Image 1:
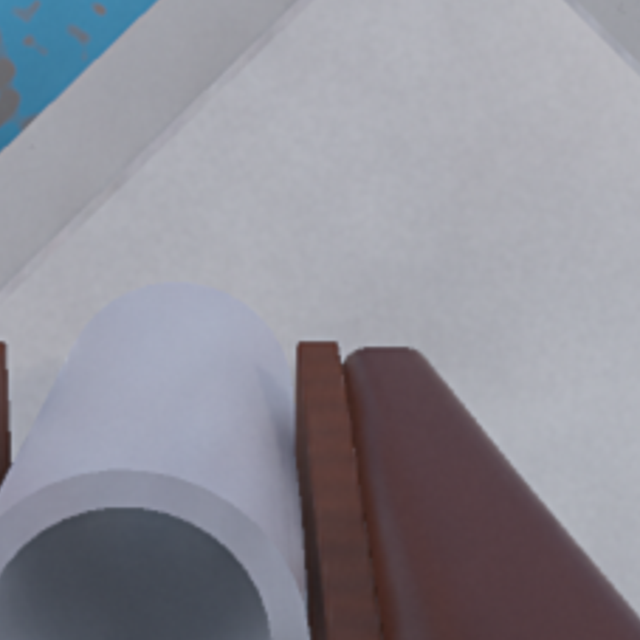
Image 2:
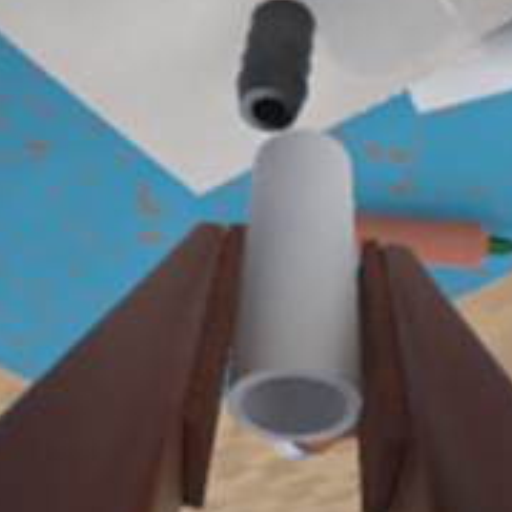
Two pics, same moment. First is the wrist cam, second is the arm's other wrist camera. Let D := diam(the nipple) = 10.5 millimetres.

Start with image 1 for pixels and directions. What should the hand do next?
Swing the grasped tube's tail end 10 degrees toward the top of the picture, pivoting on its leading end. Shift the grasped tube 5.5 mm to the right and 7.3 mm toward the bottom of the picture. Then guide it straight on.

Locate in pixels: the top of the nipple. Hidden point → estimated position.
(269, 513)

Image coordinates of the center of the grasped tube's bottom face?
(177, 394)

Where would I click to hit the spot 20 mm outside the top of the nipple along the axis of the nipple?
(283, 565)

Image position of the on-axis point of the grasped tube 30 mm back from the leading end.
(143, 562)

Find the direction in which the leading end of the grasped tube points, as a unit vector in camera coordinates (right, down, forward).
[0.03, -0.11, 0.99]

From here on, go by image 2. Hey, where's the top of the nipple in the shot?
(268, 110)

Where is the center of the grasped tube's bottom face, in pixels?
(302, 168)

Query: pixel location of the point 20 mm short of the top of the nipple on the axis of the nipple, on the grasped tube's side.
(250, 226)

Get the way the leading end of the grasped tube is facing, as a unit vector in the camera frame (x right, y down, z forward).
[0.00, -0.60, 0.80]

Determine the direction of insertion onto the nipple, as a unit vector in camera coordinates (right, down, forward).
[0.06, -0.72, 0.69]

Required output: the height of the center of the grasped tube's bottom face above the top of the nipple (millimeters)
2.9 mm

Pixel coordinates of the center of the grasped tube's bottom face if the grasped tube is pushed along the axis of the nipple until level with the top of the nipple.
(303, 153)

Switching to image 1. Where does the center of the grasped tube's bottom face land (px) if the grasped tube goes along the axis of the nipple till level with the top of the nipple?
(178, 391)

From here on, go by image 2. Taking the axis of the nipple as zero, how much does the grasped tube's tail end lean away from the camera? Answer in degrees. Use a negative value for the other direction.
-10

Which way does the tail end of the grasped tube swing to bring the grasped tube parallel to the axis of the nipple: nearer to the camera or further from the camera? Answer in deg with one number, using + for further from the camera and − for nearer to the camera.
10
